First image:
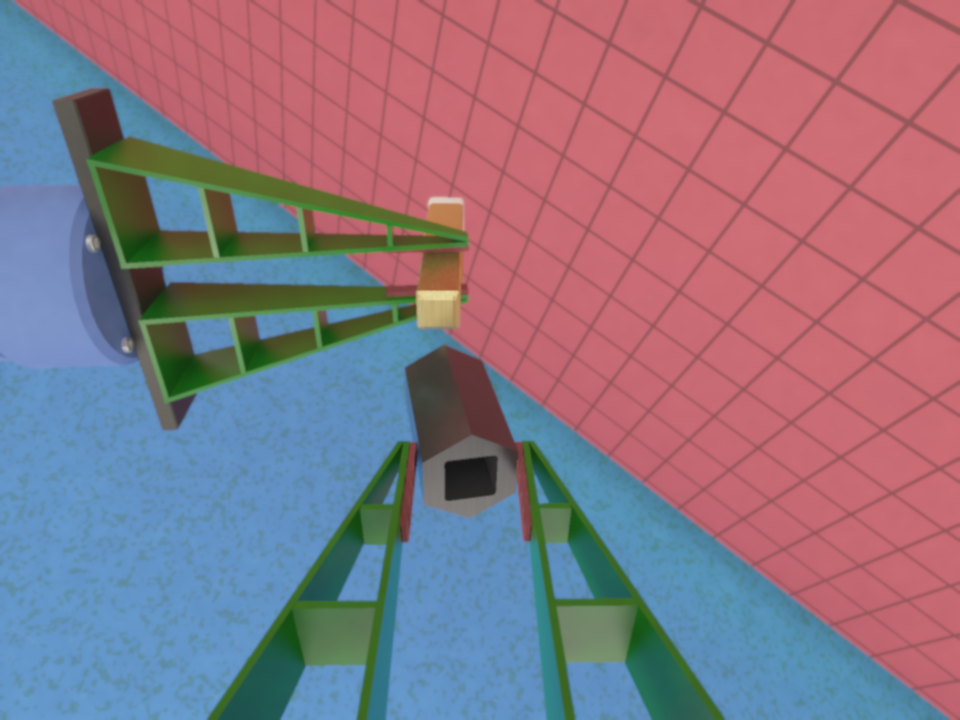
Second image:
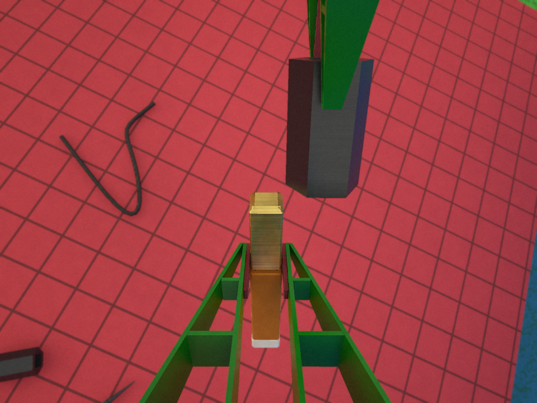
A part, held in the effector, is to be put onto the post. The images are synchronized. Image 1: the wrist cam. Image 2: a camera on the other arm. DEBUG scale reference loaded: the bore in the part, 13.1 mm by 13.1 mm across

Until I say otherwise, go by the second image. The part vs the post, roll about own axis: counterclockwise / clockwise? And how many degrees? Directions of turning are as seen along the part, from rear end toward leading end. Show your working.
Across its leading end, its midline runs from (287, 184) to (355, 185)
Matched to the post, that would run from (287, 184) to (355, 184)
So it's rolled about 1° clockwise
Final answer: Clockwise, 1°

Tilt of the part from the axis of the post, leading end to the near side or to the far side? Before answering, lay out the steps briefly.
If it were straight, the part would be seen about 57° from end-on
It's seen about 67° from end-on
Its rear end leans 67 - 57 = 10° to the far side, so its leading end points to the near side
Final answer: Near side

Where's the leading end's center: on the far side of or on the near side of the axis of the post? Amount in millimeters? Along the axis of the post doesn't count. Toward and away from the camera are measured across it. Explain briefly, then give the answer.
The second image: leading end at (321, 184), post at (266, 199)
The first image: leading end at (443, 382), post at (438, 313)
Let g be the gap along the axis, d the offset away from the second image's camera, and s the offset to the right in the second image
s ≈ 20.4 mm
In the second image it looks 5.3 mm out along the axis: 0.81 g + 0.59 d - 0.06 s = 5.3
In the first image it looks 3.5 mm across the axis (right is positive): 1.0 d = 3.5
Solving: g = 5.5 mm, d = 3.5 mm
Final answer: Far side, 3.5 mm

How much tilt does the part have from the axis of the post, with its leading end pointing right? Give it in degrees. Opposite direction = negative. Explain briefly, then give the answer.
Leading end at (321, 184)
20 mm back along its center line: (325, 131)
If it were straight, that would be at (327, 135)
The difference has a component of 1.3 px left
At about 2.95 px/mm, that's 1.3 / 2.95 = 0.4 mm
Its rear end leans asin(0.4 / 20) = 1° that way, so its leading end points right
Final answer: +1
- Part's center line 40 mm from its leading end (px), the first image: (468, 469)
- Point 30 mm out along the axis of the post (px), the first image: (433, 368)
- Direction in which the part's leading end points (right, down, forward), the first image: [-0.20, -0.51, 0.83]
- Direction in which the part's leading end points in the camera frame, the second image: [0.00, 0.90, 0.44]
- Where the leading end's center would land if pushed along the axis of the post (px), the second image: (320, 197)
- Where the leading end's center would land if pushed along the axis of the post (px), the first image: (444, 372)

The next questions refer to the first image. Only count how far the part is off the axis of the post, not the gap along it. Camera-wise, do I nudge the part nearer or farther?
nearer

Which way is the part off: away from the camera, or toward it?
away
